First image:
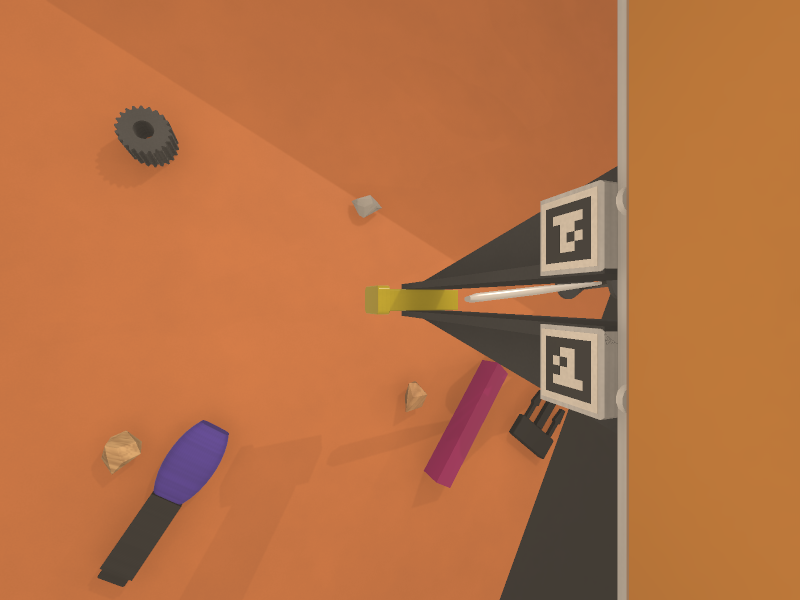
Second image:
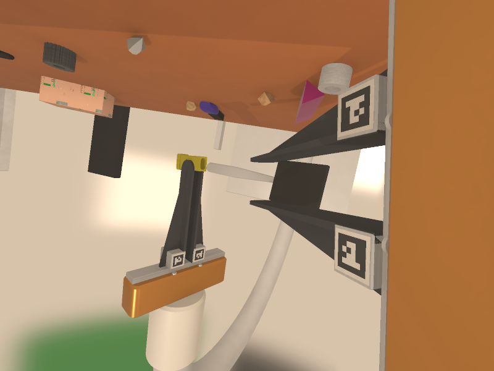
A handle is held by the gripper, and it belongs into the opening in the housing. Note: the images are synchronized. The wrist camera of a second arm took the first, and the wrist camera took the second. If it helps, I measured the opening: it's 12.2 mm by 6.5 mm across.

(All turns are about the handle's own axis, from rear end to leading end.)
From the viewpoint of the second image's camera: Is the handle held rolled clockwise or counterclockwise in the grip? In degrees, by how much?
clockwise, 10°
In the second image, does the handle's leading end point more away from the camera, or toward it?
away
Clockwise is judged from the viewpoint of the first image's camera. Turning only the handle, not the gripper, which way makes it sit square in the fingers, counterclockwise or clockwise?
clockwise
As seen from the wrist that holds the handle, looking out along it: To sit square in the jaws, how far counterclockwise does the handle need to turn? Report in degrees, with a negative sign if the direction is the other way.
10
